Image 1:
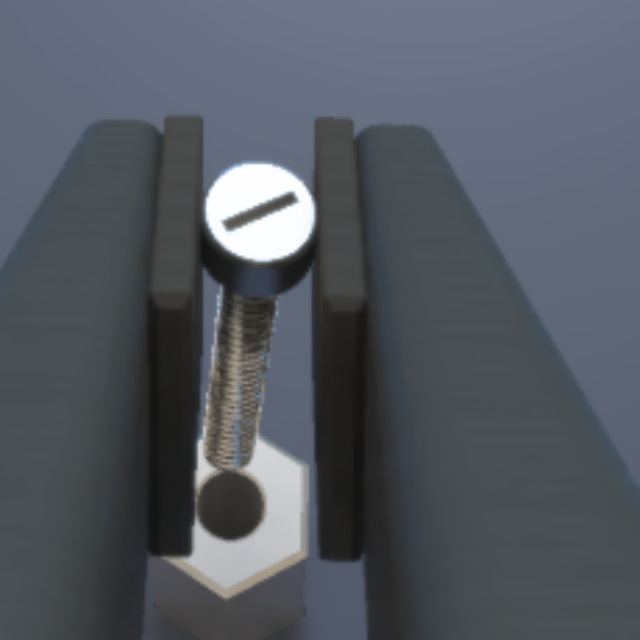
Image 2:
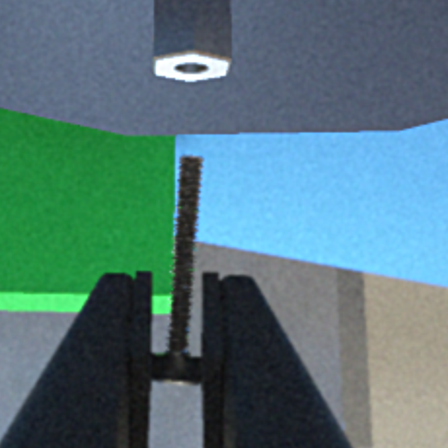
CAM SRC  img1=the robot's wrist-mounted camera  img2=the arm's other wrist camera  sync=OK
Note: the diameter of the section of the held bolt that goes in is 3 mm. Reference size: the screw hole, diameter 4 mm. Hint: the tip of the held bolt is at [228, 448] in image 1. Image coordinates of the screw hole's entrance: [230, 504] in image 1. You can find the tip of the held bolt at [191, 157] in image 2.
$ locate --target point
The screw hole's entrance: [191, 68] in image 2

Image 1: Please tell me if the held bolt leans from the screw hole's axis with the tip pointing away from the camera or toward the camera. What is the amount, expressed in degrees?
4.5° toward
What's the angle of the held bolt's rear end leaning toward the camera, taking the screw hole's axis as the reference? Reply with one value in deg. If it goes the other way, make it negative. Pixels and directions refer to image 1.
-4.5
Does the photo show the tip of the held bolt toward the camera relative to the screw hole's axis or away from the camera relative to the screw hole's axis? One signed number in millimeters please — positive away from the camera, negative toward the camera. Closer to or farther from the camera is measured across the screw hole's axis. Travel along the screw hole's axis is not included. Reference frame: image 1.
-1
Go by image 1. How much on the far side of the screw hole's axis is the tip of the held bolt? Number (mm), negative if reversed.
-1
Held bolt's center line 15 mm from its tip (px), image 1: [246, 313]
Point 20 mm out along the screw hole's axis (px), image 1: [227, 367]
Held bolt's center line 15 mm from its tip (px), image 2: [181, 291]
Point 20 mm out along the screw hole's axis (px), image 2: [190, 237]
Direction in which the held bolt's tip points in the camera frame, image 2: [0.08, -0.96, 0.26]
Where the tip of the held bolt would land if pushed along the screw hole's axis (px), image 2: [191, 66]
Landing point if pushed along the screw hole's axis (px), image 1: [229, 519]
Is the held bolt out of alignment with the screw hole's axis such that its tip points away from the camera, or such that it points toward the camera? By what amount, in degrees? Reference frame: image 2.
4.6° toward
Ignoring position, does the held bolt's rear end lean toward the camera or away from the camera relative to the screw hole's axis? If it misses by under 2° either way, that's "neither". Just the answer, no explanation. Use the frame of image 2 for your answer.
Away
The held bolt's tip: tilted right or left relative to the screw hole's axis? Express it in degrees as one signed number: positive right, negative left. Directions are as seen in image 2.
3.9
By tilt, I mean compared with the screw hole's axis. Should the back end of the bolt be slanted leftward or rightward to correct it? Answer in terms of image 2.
It should be slanted rightward.
